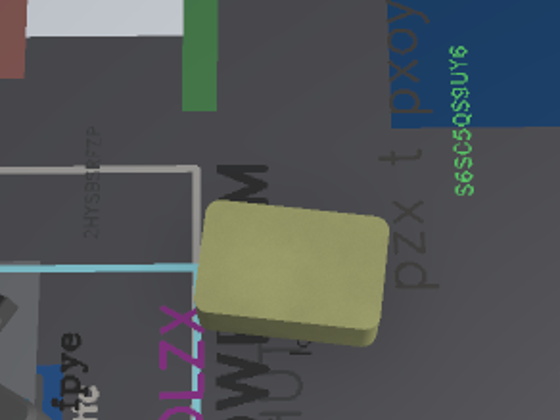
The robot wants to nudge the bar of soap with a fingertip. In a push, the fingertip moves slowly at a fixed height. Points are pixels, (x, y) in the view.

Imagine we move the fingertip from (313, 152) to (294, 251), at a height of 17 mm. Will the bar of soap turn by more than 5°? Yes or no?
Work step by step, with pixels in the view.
In the view, it goes mostly down.
The center of mass is at (292, 274).
The push's line passes through the center of mass.
Pushing down, through the center of mass, slides it with almost no turn.
Answer: No
